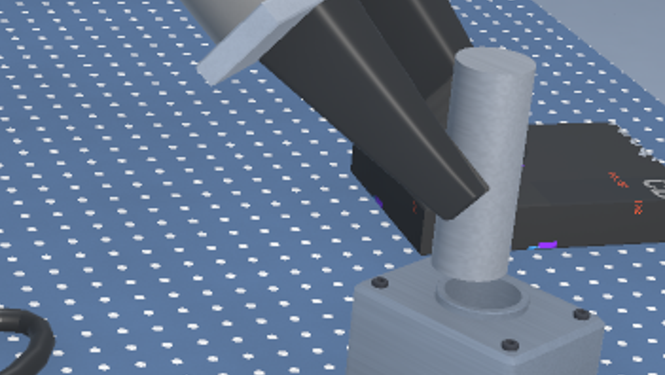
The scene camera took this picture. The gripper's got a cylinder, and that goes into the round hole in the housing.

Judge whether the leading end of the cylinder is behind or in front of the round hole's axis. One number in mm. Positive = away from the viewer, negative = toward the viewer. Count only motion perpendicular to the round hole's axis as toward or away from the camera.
-5.7
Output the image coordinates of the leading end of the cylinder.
(469, 265)
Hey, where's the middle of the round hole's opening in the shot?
(483, 291)
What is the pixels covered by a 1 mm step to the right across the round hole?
3.9
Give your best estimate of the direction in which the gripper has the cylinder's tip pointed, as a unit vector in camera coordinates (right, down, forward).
[-0.12, 0.87, 0.48]
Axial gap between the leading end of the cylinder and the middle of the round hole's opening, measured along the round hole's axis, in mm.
9.4 mm
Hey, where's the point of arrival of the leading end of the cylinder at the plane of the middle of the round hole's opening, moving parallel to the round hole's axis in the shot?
(464, 299)
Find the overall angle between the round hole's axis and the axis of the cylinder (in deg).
0
